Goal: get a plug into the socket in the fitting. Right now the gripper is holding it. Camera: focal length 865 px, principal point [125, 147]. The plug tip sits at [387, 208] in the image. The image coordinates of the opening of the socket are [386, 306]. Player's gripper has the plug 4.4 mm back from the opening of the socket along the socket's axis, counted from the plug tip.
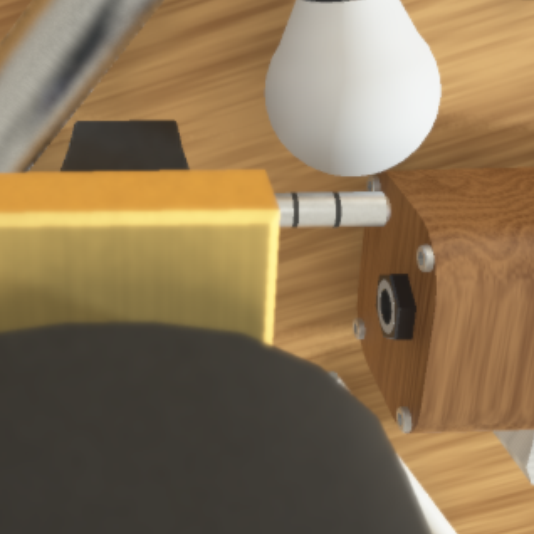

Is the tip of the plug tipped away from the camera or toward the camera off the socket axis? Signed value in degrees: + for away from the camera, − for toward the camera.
-2

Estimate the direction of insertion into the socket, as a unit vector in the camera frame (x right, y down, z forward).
[1.00, -0.02, 0.02]

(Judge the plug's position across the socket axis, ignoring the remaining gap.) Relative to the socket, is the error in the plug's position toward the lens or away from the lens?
Toward the lens

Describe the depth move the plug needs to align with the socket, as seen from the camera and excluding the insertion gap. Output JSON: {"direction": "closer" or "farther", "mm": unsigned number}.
{"direction": "farther", "mm": 18.2}

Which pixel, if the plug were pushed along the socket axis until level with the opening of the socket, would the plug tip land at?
[411, 208]

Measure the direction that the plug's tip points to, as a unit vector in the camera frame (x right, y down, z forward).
[1.00, -0.01, -0.01]

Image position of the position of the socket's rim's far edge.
[380, 305]

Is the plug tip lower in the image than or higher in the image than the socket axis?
higher

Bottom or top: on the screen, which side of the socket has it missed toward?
top

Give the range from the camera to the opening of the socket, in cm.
18.3 cm
